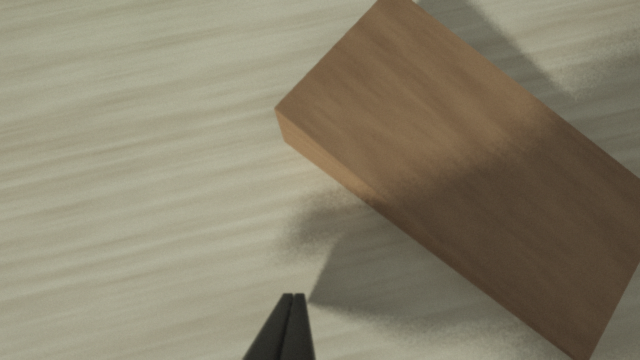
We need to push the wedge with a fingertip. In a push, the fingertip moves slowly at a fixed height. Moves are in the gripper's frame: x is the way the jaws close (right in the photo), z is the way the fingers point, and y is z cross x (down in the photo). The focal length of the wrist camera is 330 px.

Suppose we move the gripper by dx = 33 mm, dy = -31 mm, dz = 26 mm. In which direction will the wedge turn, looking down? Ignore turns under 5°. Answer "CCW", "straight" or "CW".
straight
